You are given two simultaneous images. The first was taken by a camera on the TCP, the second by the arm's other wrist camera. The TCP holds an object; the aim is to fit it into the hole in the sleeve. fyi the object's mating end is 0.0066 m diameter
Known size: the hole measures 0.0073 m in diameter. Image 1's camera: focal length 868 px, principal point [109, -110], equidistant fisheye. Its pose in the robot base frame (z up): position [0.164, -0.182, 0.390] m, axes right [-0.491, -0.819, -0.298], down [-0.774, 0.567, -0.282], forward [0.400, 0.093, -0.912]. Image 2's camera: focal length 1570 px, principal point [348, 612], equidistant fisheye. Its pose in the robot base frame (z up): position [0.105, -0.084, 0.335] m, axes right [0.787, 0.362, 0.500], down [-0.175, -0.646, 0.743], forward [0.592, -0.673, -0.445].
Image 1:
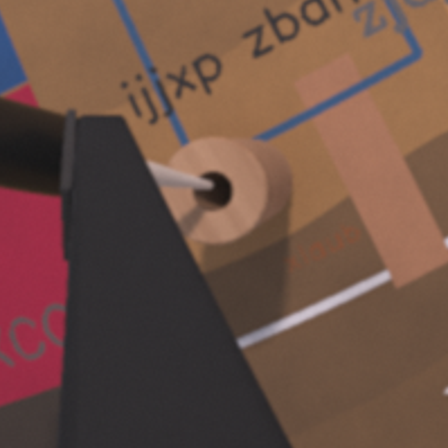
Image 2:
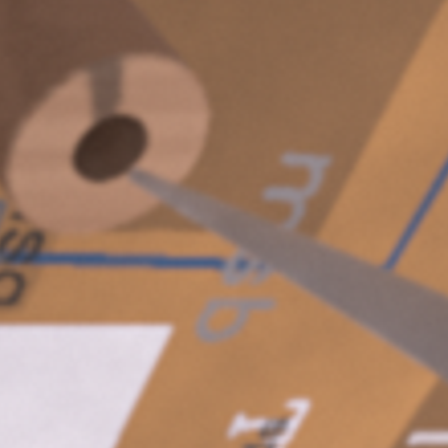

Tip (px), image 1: [209, 185]
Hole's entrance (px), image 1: [212, 191]
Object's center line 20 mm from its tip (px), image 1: [143, 173]
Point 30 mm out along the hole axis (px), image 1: [174, 201]
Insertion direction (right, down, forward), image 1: [0.30, 0.28, 0.91]
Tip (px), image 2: [133, 174]
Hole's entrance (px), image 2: [110, 149]
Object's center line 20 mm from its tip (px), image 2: [312, 265]
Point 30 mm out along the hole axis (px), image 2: [275, 378]
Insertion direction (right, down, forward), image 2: [-0.50, -0.74, 0.44]
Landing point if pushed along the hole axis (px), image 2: [119, 154]
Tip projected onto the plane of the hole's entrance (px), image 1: [212, 184]

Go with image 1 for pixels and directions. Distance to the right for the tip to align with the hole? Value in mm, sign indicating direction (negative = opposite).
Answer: 0

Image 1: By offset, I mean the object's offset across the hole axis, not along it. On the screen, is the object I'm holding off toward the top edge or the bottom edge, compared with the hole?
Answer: top

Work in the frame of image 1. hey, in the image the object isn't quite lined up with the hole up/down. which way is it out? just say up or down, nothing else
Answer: up

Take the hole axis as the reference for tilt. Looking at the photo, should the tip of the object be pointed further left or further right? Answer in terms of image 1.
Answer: It should be pointed further left.

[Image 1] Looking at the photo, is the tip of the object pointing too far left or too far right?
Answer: It's pointing too far right.

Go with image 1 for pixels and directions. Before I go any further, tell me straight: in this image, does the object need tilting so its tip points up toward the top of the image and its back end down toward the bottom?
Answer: Yes

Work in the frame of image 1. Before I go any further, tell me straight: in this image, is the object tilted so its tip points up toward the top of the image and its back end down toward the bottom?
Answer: No

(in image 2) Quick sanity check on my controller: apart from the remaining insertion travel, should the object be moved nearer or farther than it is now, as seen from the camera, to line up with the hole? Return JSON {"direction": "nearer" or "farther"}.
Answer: {"direction": "nearer"}

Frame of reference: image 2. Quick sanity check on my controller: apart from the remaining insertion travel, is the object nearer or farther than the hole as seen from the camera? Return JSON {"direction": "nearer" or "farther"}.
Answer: {"direction": "farther"}
